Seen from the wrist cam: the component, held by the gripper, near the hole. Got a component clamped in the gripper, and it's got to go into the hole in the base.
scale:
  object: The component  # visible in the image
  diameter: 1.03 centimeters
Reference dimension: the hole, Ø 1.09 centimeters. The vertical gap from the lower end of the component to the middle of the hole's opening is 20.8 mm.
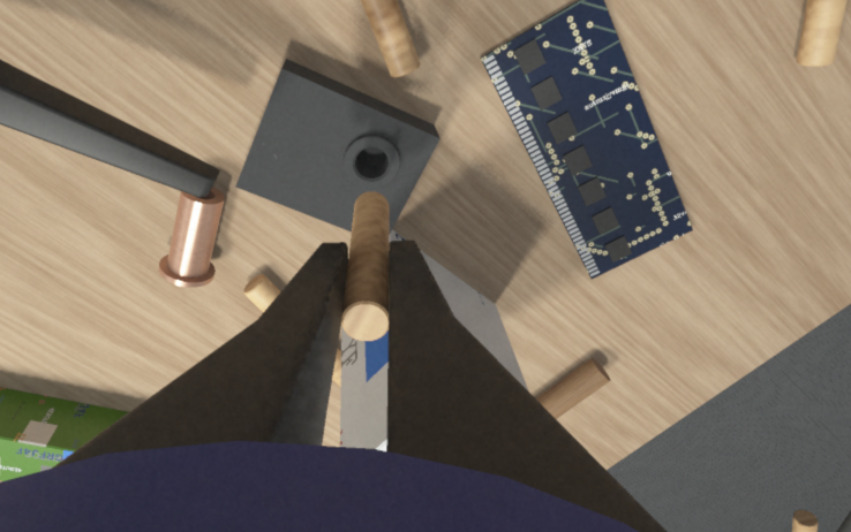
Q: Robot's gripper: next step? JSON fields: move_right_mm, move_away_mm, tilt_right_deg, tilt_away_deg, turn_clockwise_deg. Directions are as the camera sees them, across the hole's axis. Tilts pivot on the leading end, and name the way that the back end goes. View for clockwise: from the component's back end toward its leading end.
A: {"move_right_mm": 1.2, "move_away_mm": -5.6, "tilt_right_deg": 3, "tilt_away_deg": 1, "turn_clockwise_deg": 0}
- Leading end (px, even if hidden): [371, 206]
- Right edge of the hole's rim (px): [388, 162]
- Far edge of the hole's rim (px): [373, 179]
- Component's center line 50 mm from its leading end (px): [367, 299]
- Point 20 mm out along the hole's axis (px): [374, 188]
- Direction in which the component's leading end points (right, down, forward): [0.02, -0.45, 0.89]
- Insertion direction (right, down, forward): [-0.04, -0.45, 0.89]
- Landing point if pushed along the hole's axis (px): [369, 180]
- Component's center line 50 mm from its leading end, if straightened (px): [379, 300]
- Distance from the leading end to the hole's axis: 5.7 mm
